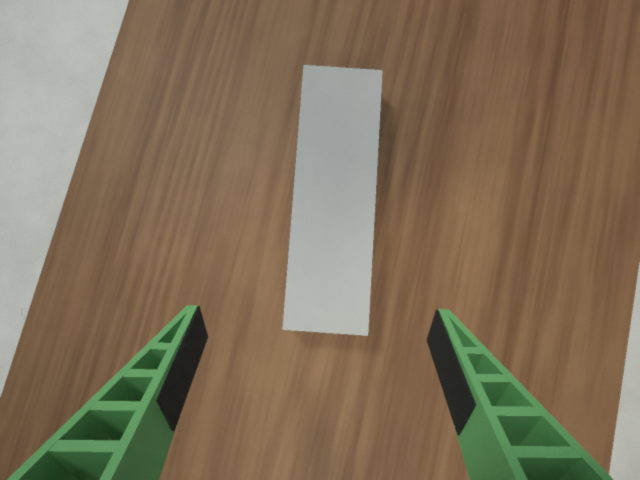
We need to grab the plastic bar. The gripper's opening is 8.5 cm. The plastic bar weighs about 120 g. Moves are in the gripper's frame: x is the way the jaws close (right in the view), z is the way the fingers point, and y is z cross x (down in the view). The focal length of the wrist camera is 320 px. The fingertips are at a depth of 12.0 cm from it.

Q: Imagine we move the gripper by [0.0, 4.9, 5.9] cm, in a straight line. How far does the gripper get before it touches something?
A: About 6.3 cm

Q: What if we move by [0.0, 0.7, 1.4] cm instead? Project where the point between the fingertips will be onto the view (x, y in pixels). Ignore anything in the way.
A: [317, 310]

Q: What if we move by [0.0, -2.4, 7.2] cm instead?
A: [319, 183]
